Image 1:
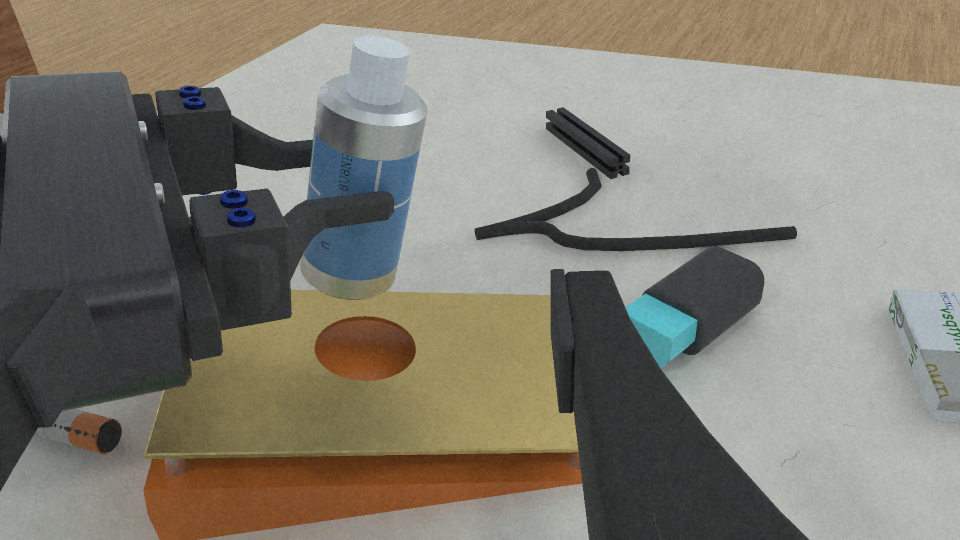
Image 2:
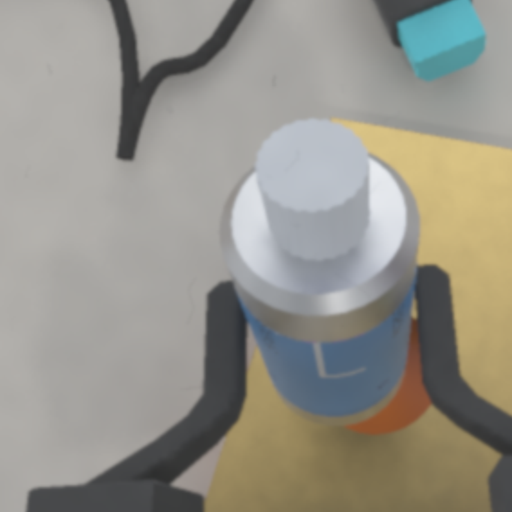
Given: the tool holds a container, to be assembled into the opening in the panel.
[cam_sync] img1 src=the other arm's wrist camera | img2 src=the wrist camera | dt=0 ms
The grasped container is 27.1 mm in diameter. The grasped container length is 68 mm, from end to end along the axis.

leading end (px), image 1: x=347, y=274
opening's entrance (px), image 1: x=365, y=346
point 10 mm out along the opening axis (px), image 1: x=367, y=320
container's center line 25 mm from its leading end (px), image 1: x=358, y=201
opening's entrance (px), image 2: x=376, y=367
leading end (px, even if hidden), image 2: x=338, y=361
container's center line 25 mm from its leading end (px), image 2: x=331, y=311
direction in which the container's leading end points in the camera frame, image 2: [0.01, 0.49, 0.87]
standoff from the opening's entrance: 23 mm
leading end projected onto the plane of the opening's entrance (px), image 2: x=348, y=388
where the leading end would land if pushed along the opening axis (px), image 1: x=345, y=336
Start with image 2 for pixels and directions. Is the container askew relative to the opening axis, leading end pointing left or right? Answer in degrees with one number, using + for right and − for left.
-3.5
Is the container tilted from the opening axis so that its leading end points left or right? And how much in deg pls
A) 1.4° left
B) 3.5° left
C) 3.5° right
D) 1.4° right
B
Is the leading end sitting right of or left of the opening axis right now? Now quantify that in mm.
6 mm left
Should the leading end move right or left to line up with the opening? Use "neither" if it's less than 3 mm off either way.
right
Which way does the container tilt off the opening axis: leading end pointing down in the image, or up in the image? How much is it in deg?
4.5° down
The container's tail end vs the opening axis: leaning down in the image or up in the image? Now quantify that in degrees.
4.5° up
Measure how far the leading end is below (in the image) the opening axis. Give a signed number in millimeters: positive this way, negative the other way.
5
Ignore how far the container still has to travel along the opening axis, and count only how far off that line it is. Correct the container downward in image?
No
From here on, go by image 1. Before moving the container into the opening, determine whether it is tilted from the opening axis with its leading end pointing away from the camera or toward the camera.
away
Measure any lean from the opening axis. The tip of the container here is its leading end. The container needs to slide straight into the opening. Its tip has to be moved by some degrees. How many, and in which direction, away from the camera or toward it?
2.2 degrees, toward the camera.
